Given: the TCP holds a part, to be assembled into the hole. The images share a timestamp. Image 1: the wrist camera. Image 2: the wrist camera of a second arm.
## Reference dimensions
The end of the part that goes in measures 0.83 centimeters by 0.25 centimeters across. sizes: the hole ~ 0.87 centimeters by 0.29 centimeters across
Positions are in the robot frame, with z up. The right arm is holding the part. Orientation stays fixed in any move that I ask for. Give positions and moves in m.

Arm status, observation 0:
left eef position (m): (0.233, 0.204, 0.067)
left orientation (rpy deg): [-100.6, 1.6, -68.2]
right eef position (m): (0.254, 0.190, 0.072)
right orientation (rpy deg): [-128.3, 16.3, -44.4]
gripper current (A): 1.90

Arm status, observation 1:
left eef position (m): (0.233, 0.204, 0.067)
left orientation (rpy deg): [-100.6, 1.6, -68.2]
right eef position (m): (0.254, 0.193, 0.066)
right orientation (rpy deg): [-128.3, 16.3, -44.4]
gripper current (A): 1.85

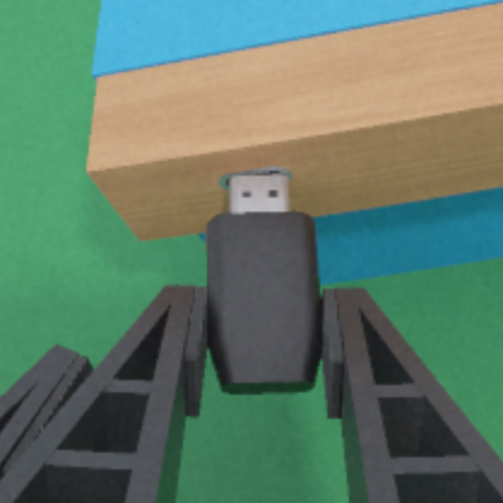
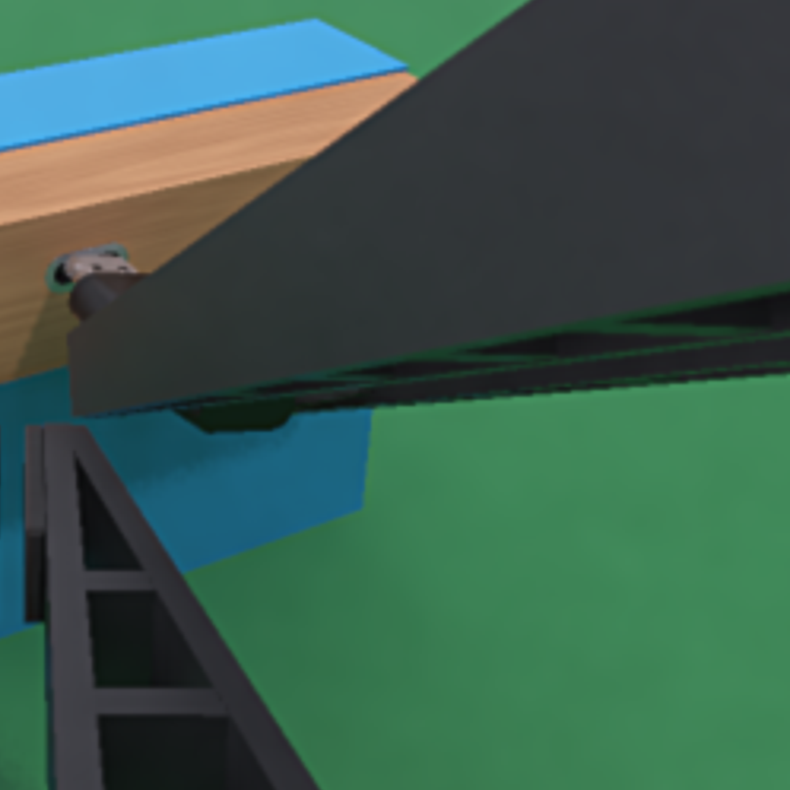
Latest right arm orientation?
[-128.3, 16.3, -44.4]
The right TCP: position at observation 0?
(0.254, 0.190, 0.072)
